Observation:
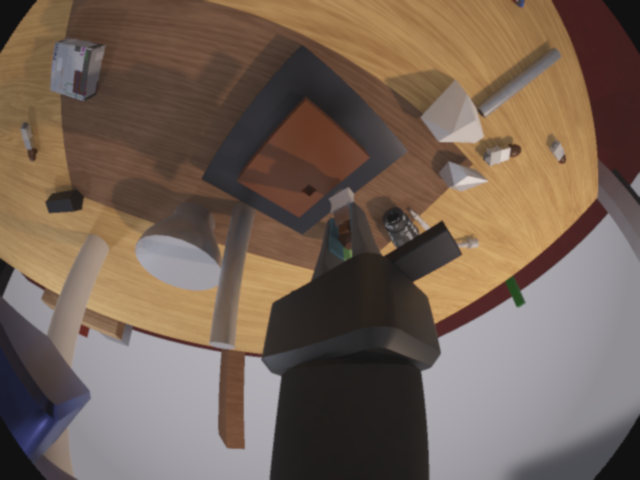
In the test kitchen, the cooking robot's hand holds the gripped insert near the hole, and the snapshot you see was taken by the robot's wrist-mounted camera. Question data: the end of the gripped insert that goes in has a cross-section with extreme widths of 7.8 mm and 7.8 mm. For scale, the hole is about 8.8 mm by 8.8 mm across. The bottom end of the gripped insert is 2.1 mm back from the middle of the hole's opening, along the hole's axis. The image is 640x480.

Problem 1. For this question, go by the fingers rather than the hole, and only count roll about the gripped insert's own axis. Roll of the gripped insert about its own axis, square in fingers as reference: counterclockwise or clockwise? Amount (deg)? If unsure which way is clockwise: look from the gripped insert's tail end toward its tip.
Can't tell exactly from this view: probably between 25° clockwise and 5° counterclockwise. I'd look again from closer, or from another side.
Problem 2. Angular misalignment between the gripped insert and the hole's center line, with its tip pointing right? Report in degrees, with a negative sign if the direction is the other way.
0
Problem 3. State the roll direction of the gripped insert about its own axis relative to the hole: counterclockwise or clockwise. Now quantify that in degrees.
Unclear from this view: somewhere between 24° clockwise and 6° counterclockwise. I'd look again from closer, or from another side.
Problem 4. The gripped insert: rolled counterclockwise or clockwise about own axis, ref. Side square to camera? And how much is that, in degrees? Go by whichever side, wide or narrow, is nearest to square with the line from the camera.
Hard to tell from this view: somewhere between 1° clockwise and 29° counterclockwise. I'd look again from closer, or from another side.
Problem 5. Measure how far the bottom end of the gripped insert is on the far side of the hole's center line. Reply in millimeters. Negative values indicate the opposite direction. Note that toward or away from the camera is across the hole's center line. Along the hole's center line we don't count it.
3.7
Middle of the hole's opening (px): (309, 190)
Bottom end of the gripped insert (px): (340, 191)
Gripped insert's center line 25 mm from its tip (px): (345, 213)
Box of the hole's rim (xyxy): [301, 184, 317, 196]
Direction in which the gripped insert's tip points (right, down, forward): [-0.07, -0.75, 0.66]
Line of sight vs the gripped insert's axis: 39°
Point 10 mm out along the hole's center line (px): (309, 198)
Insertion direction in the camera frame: [-0.07, -0.75, 0.66]
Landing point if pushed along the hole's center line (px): (339, 189)
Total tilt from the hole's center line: 0°
